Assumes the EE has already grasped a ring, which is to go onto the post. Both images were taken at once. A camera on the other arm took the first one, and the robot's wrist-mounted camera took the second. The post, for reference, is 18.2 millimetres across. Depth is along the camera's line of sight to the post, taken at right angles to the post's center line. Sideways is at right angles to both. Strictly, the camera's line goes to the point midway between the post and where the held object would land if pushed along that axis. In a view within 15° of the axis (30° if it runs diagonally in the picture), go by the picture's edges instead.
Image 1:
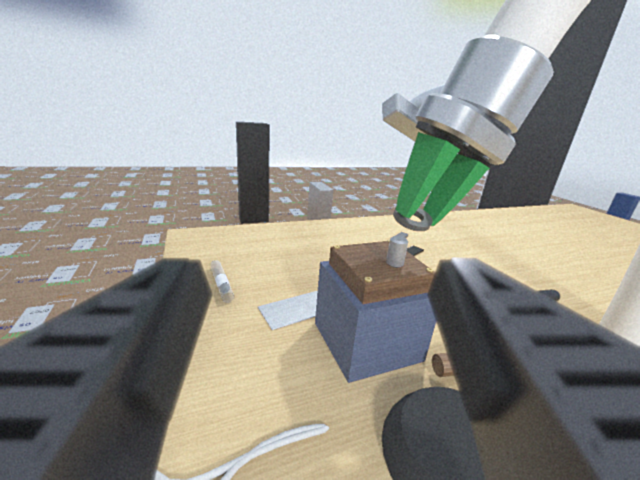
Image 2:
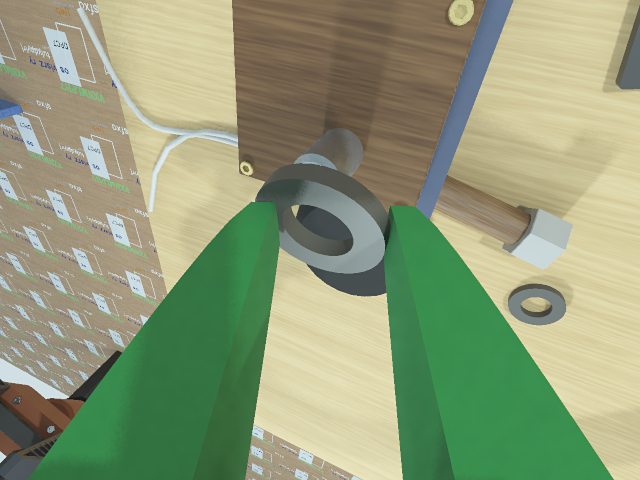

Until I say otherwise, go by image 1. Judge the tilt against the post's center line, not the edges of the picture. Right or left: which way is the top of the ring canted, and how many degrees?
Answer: Right, 11 degrees
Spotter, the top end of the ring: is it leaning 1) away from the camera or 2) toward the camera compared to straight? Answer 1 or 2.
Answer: 2
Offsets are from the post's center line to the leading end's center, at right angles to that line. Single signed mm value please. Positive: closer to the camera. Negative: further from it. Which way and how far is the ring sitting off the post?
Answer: -8
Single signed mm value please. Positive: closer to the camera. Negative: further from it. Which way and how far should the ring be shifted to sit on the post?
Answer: 8
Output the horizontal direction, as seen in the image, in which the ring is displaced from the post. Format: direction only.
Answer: right
